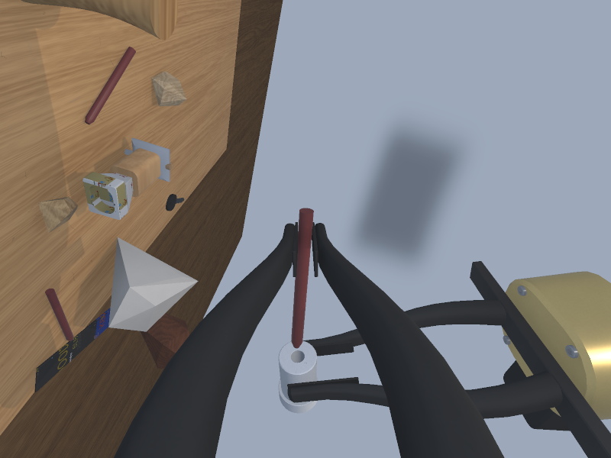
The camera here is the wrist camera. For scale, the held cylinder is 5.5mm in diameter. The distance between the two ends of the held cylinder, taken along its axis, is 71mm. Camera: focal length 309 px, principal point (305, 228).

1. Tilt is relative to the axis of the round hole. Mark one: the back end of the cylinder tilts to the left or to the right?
right
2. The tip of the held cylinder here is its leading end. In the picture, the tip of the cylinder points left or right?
left
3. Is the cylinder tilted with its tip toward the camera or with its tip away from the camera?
It's tilted 8° with its tip toward the camera.
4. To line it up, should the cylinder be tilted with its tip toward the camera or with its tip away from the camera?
Tilt it 8° with its tip away from the camera.
